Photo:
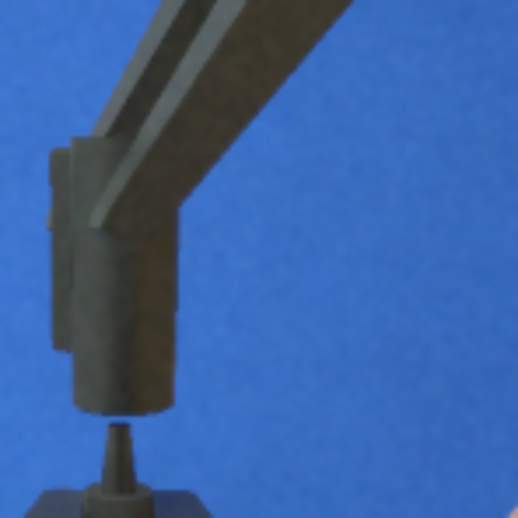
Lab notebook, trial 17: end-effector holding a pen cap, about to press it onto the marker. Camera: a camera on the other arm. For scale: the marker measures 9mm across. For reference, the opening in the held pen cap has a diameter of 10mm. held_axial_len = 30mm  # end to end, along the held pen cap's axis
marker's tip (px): x=119, y=424
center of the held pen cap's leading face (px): x=123, y=404
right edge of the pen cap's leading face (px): x=174, y=405
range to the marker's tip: 11.6 cm
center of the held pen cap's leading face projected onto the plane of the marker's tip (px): x=122, y=419
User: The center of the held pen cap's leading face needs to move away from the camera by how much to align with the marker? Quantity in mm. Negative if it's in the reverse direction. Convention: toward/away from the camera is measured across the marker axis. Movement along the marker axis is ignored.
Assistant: -2.6
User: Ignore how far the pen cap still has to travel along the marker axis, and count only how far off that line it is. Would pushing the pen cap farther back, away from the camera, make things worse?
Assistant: Yes
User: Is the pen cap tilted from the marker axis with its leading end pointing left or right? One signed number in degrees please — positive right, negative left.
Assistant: 0
